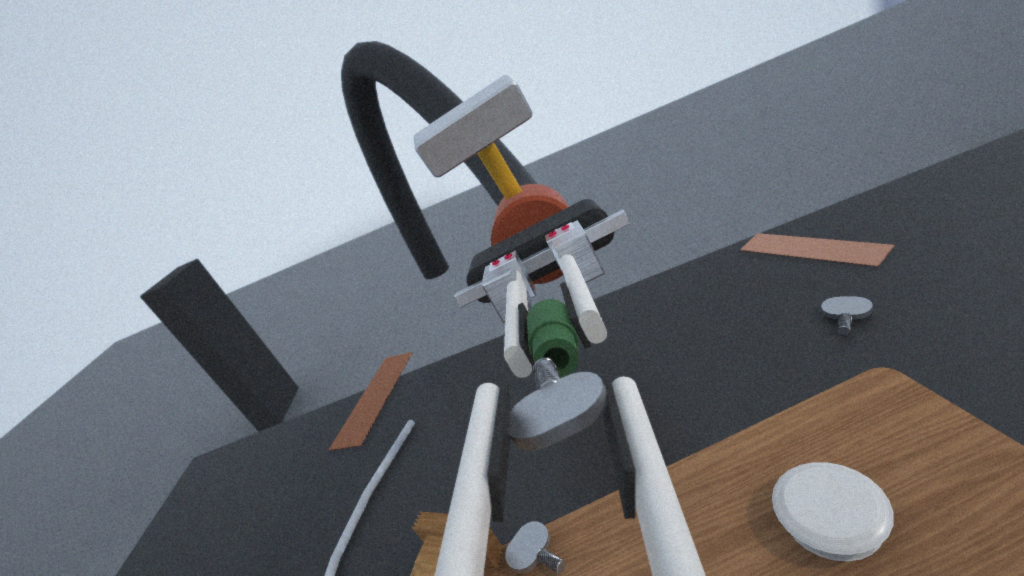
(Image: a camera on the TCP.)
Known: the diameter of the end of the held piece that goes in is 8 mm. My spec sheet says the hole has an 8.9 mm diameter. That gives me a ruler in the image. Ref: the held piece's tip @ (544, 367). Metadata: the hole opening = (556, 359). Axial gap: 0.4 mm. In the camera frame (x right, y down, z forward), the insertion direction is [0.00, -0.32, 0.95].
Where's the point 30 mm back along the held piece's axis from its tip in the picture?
(558, 416)
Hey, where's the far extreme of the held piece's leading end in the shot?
(545, 377)
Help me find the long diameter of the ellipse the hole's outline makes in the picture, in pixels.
26 px
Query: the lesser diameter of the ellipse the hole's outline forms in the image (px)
23 px
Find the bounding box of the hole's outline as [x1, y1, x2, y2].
[543, 347, 569, 370]
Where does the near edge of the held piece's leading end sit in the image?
(542, 357)
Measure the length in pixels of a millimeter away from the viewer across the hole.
2.6
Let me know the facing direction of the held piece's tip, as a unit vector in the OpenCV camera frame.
[-0.07, -0.30, 0.95]
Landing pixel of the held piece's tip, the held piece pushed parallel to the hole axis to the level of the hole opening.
(544, 367)
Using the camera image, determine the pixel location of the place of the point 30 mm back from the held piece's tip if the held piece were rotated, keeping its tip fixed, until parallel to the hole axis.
(550, 418)
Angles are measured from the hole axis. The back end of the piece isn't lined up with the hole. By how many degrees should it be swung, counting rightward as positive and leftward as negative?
-4°
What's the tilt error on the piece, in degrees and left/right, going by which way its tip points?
4° left
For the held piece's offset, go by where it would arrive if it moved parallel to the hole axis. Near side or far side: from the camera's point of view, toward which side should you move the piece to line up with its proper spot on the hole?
Near side
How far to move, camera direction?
2 mm toward the camera.
